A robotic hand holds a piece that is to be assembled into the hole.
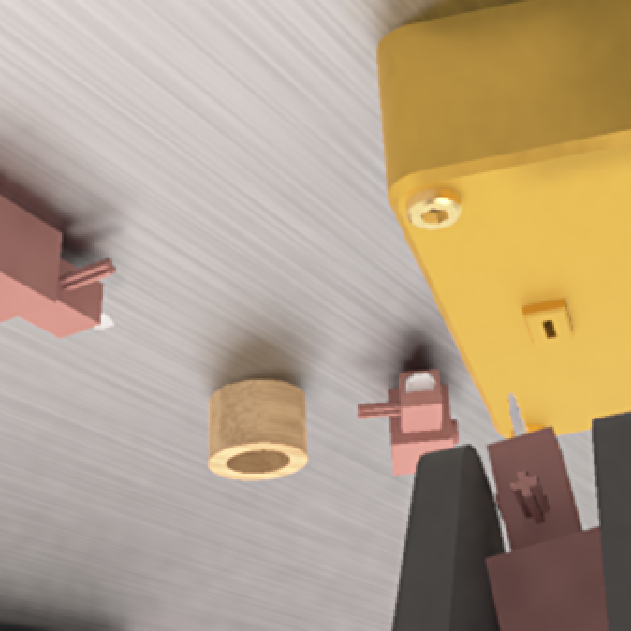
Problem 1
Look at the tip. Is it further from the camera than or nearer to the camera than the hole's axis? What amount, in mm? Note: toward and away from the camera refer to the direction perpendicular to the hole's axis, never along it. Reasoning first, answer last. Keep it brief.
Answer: Tip at [512, 397], hole at [549, 329]
Gap along the axis ≈ 24.1 mm
Pushed straight in, it lands at [488, 215]
Its miss has a component of 120.7 px nearer to the camera
Scale that way ≈ 3.64 px/mm
Offset = 120.7 / 3.64 = 33.2 mm
Answer: 33.2 mm nearer

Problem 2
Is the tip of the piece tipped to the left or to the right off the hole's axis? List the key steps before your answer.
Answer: Tip at [512, 397]
20 mm back along its center line: [555, 572]
If it were straight, that would be at [536, 577]
The difference has a component of 19.9 px to the right
At about 9.8 px/mm, that's 19.9 / 9.8 = 2.0 mm
Its back end leans asin(2.0 / 20) = 6° that way, so its tip points to the left
Answer: Left

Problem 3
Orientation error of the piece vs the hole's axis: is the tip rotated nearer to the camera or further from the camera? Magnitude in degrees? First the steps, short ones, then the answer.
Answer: If it were straight, the piece would be seen about 67° from end-on
It's seen about 66° from end-on
Its back end leans 67 - 66 = 1° nearer to the camera, so its tip points further from the camera
Answer: 1° further

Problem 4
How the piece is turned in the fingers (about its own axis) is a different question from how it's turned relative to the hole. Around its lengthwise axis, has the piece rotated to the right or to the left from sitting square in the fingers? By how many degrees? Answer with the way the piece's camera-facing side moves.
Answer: 2° right

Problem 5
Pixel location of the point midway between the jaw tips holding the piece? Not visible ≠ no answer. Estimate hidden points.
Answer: [546, 464]

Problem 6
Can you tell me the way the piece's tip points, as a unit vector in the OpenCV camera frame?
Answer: [-0.23, -0.81, 0.55]
